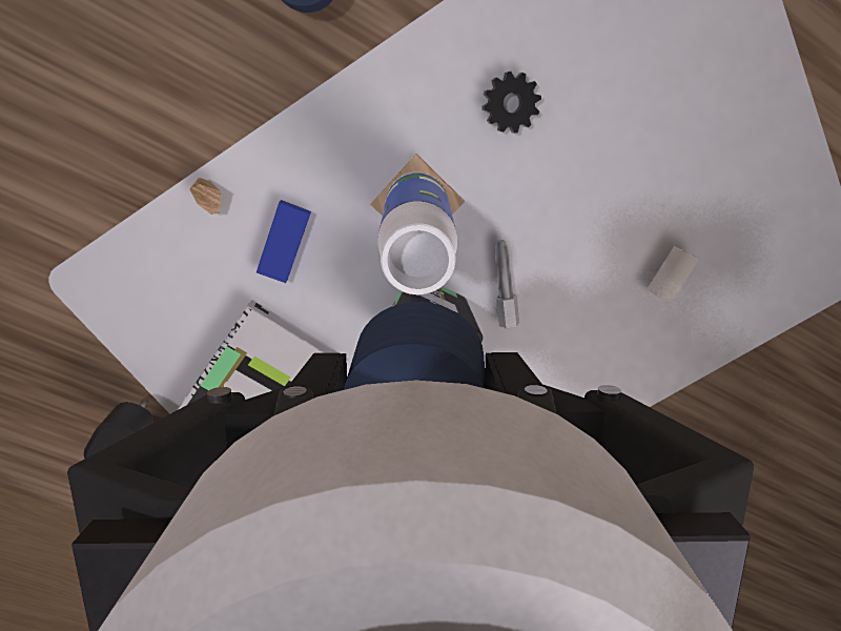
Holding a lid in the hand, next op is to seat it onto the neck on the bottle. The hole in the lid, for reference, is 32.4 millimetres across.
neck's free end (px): [418, 260]
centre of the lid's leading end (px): [419, 357]
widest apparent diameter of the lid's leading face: 127 px
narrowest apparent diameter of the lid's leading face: 105 px
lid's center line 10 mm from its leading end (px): [417, 378]
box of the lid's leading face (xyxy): [356, 301, 483, 407]
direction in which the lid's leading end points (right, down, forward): [0.05, -0.48, 0.87]
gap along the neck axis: 79.8 mm
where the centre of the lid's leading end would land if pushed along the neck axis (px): [418, 263]

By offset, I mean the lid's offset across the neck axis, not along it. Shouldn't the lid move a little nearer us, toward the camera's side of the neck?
Yes

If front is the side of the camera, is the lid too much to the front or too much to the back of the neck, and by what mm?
Too much to the back, 1.4 mm.

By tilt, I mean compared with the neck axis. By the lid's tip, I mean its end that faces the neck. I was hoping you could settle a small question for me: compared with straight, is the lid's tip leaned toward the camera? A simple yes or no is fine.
Yes

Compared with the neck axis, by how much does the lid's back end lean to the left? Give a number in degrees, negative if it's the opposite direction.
+4.1

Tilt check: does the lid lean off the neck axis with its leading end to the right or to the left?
right
